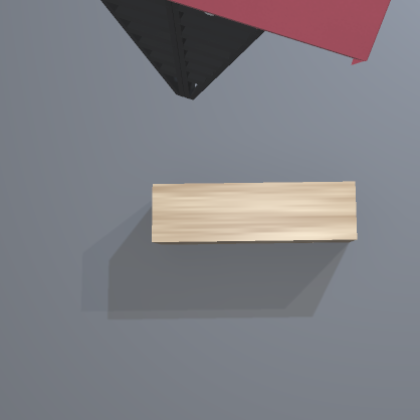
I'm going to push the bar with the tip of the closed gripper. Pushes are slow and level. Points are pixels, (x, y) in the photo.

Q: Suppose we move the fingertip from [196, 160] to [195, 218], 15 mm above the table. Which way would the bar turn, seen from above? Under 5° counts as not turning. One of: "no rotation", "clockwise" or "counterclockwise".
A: counterclockwise
